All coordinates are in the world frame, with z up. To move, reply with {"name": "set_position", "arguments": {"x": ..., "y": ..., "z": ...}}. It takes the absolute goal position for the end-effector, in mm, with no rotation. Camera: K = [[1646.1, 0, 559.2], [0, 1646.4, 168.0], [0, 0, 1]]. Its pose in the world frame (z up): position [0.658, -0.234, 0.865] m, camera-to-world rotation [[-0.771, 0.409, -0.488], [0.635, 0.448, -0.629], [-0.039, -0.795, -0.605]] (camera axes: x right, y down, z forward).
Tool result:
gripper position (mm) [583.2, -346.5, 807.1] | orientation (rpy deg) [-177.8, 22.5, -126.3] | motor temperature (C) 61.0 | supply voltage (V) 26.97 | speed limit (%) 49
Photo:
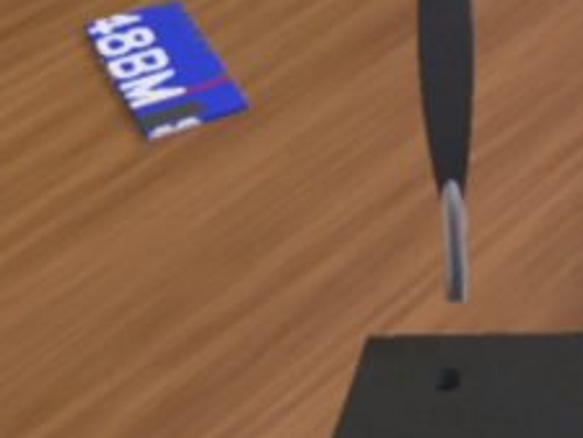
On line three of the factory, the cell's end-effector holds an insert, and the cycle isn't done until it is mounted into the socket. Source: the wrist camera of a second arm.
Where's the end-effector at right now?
[583.2, -346.5, 807.1]
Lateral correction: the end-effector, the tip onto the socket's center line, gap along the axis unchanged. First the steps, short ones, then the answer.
Now at [583.2, -346.5, 807.1]
Move by [5.3, 5.5, 3.2]
x: 583.2 + 5.3 = 588.5
y: -346.5 + 5.5 = -341.0
z: 807.1 + 3.2 = 810.3
Final answer: {"name": "set_position", "arguments": {"x": 588.5, "y": -341.0, "z": 810.3}}
